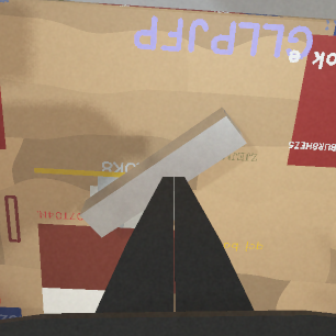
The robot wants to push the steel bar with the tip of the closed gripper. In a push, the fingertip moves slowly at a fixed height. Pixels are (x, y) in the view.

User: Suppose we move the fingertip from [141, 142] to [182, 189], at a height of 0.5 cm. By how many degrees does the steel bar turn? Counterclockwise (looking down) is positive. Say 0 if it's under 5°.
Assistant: -33
